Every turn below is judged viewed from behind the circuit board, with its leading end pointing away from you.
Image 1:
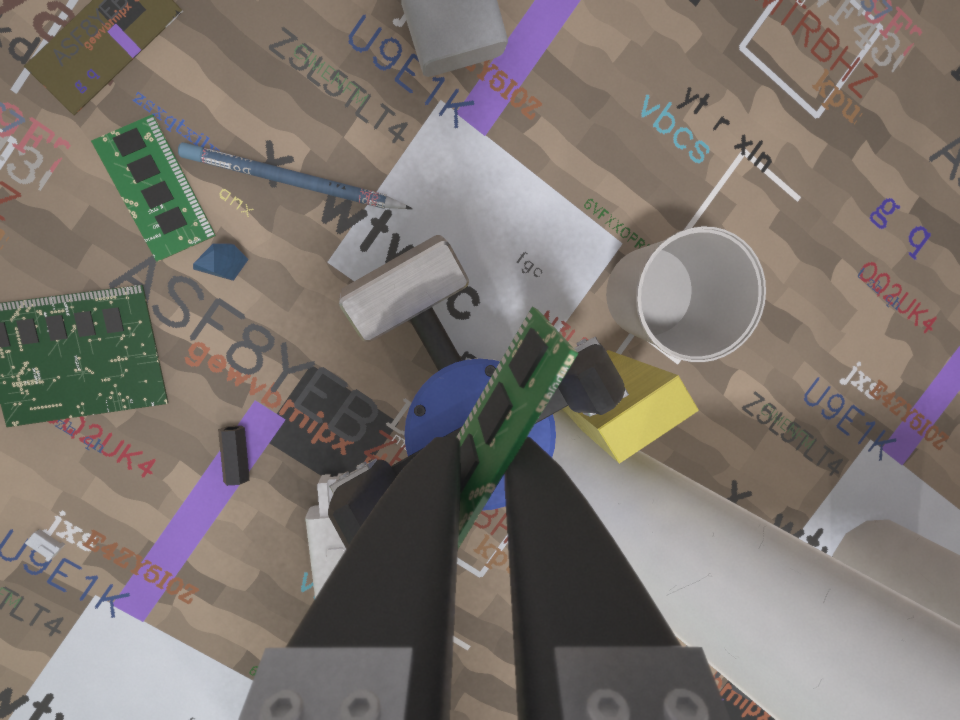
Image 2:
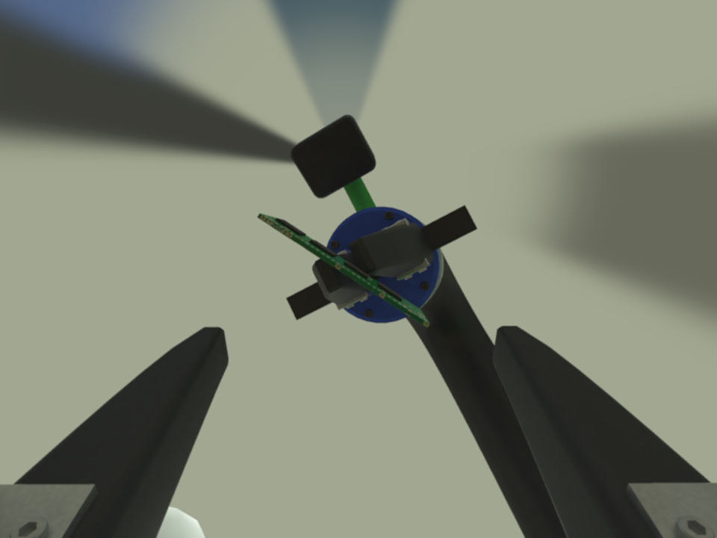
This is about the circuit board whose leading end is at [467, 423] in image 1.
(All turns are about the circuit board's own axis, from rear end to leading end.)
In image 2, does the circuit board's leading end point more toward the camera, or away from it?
toward
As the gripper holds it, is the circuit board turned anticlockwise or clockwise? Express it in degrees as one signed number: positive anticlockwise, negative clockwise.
-29
